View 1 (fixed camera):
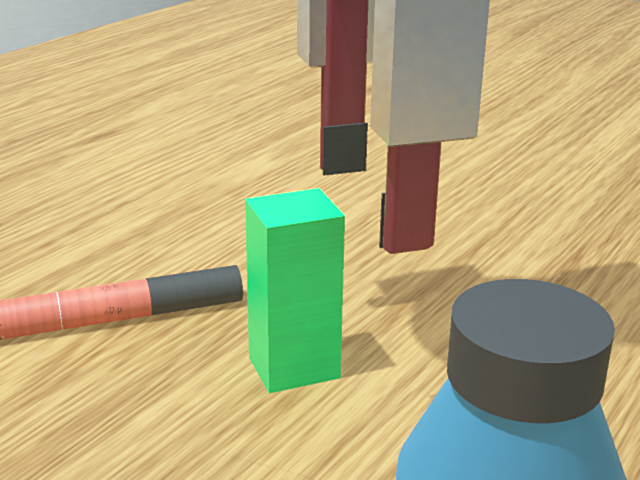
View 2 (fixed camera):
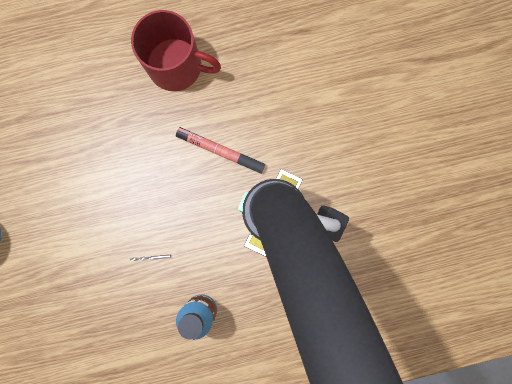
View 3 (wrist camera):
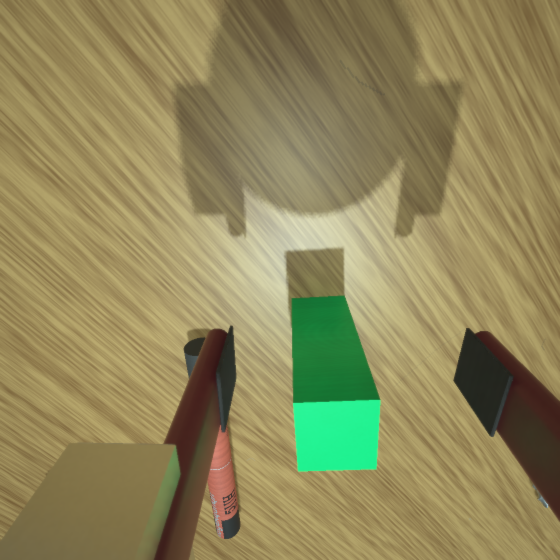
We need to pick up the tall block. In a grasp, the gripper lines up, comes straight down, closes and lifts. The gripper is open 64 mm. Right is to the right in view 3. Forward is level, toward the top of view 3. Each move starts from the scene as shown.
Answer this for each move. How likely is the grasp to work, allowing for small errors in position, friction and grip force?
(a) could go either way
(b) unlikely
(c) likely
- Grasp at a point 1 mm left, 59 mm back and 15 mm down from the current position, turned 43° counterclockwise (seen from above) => b
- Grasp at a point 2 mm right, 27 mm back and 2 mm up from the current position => a
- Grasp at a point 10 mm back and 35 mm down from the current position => c
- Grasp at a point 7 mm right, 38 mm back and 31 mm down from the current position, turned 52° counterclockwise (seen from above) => b
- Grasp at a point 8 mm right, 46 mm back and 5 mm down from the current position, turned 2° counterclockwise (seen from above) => c
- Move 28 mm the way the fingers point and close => b
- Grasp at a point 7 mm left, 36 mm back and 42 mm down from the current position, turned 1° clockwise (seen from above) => c
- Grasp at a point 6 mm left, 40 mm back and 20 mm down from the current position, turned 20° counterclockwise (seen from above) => c
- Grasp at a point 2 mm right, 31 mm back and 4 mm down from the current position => c
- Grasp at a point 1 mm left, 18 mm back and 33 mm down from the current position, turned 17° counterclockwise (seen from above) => c
